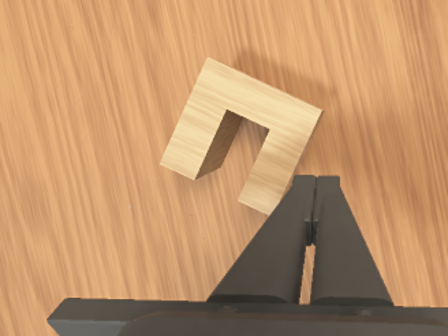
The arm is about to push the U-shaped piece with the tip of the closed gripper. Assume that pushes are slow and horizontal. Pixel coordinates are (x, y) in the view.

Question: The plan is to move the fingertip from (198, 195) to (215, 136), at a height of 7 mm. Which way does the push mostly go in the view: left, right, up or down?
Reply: up

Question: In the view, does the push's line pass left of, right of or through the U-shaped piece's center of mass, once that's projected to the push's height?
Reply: Left of it

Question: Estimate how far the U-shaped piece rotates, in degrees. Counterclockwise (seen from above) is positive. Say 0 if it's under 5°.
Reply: -23
